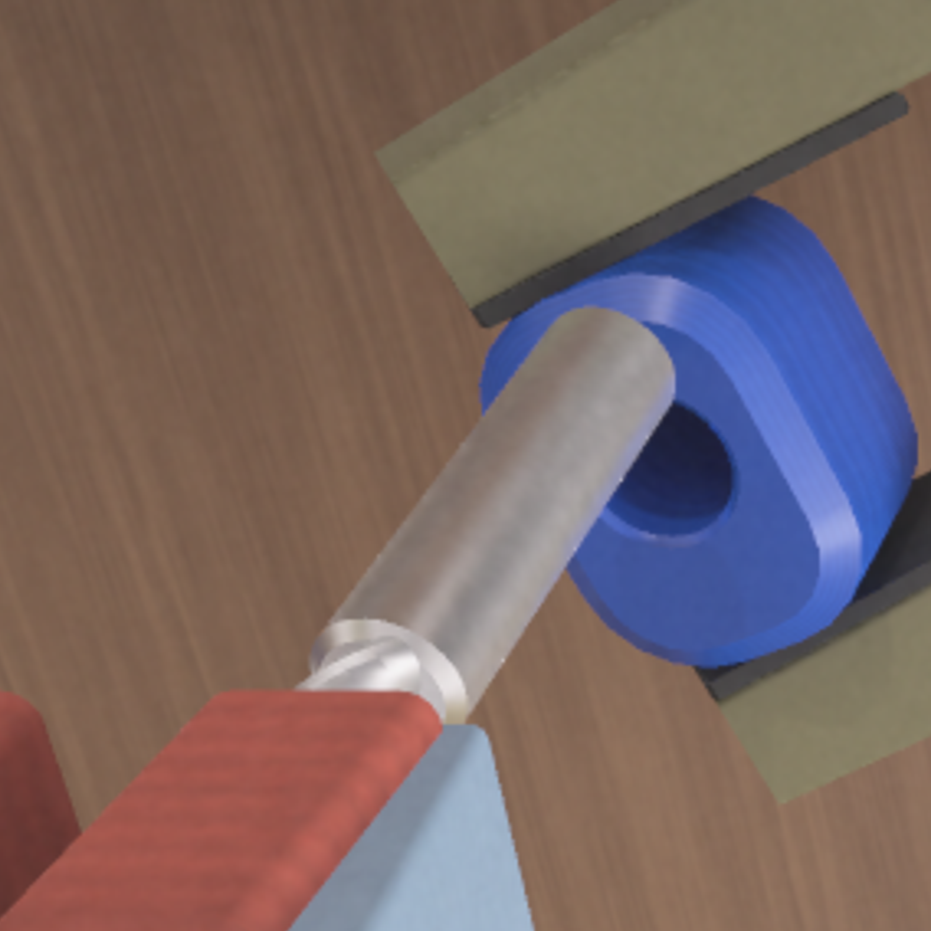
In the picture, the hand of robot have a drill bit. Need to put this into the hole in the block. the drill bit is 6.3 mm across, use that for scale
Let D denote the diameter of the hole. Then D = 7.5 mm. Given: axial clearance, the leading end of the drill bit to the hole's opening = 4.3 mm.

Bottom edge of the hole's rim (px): (669, 540)
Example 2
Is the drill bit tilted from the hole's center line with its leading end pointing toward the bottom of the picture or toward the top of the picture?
Up
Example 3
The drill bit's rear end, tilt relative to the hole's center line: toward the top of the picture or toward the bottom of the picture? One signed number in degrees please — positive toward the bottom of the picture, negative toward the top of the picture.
9
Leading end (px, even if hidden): (614, 361)
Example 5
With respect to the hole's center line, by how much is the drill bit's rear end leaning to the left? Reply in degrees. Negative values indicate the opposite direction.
5
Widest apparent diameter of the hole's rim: 157 px
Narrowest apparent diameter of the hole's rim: 129 px
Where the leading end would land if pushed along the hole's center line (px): (639, 332)
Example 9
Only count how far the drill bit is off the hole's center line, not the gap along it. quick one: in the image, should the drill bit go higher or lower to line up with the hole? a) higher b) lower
b
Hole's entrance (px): (656, 471)
